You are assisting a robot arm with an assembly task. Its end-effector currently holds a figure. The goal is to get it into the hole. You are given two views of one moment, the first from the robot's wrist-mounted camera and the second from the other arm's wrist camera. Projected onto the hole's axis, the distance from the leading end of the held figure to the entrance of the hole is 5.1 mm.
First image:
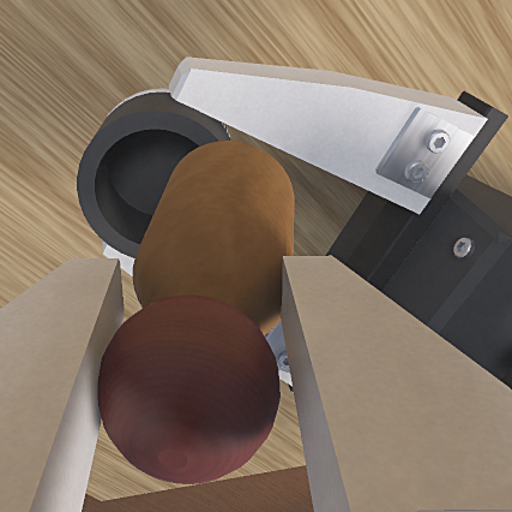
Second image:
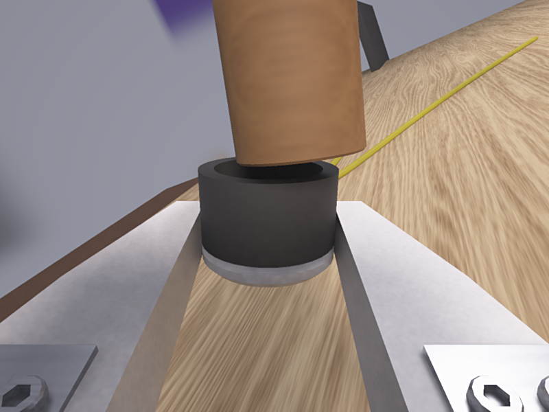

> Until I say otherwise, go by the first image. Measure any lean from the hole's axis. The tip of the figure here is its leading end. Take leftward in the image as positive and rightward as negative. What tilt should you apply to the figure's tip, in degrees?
7°
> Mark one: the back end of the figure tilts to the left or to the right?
left
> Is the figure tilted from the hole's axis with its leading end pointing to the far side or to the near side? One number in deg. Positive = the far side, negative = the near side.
-6
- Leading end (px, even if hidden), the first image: (230, 200)
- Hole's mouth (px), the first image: (157, 190)
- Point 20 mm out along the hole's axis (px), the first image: (148, 230)
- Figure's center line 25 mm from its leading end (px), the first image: (215, 267)
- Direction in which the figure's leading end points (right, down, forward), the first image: [0.13, -0.50, 0.85]
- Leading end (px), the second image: (300, 155)
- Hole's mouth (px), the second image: (268, 167)
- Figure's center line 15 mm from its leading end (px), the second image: (291, 76)
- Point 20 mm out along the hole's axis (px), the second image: (269, 79)
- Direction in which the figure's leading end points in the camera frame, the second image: [0.13, 0.97, 0.23]
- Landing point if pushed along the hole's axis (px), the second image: (299, 180)
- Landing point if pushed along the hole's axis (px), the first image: (229, 191)
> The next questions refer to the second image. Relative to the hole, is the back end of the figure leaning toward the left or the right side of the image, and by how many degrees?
Toward the left side, 8 degrees
